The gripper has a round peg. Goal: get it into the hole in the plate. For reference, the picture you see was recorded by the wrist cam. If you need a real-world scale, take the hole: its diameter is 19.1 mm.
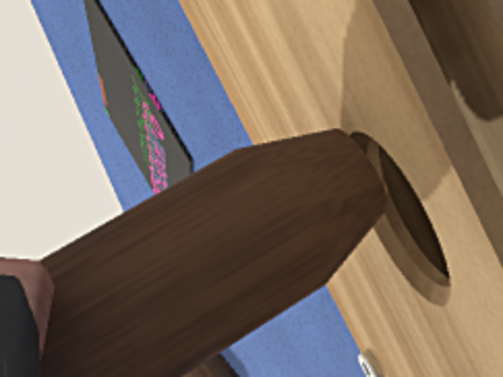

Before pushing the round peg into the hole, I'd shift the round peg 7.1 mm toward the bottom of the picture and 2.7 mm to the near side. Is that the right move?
No. Swing the round peg's rear end 5° toward the top of the picture and 2° to the far side, pivoting on its tip. Then make that move, and push it straight in.
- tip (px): (358, 171)
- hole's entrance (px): (397, 220)
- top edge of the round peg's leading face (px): (332, 129)
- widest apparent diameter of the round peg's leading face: 98 px
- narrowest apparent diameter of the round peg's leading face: 29 px
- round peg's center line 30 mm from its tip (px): (128, 310)
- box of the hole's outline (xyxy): [355, 145, 442, 292]

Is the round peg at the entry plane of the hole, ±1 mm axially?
yes
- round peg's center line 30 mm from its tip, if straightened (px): (114, 290)
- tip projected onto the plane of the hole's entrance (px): (363, 168)
